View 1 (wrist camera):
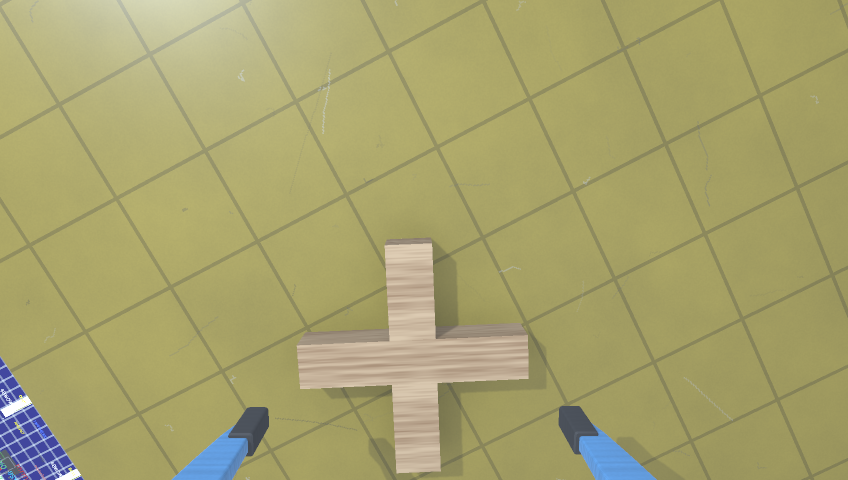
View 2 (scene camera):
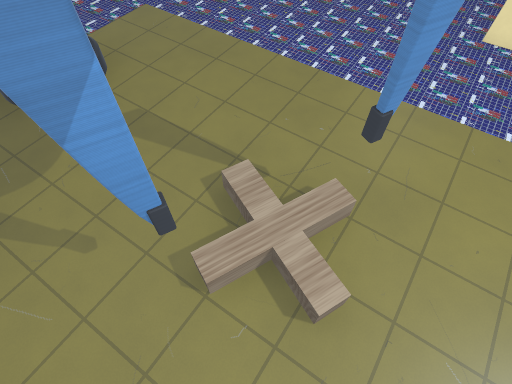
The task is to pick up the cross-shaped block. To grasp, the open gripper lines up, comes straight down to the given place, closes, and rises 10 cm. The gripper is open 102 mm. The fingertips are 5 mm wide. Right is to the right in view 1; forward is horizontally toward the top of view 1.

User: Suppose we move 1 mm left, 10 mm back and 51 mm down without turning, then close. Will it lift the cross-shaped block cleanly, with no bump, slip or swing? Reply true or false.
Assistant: true

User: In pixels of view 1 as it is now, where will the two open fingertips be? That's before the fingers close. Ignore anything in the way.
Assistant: (300, 383) and (525, 382)

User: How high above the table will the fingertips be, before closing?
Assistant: 7 mm

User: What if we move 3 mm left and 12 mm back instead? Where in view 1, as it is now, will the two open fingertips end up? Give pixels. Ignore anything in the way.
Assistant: (262, 448) and (549, 447)

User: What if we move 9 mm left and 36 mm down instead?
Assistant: (273, 375) and (514, 374)

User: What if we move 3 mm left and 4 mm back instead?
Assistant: (262, 428) and (550, 426)
